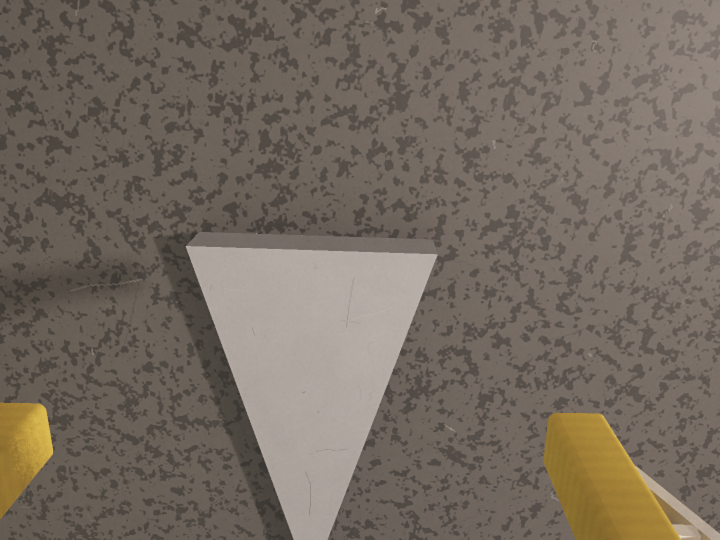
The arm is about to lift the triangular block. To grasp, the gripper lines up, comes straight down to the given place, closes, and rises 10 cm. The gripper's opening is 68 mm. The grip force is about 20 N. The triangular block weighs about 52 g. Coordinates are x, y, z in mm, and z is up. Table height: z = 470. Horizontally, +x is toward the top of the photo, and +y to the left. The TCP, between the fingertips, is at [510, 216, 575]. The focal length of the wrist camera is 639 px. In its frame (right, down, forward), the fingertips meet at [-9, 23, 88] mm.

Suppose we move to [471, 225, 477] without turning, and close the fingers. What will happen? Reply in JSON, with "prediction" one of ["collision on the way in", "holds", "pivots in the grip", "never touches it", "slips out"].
{"prediction": "holds"}

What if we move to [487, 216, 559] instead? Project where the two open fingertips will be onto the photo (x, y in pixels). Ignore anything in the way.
[114, 490] and [509, 498]

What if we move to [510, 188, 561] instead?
[268, 382] and [702, 389]
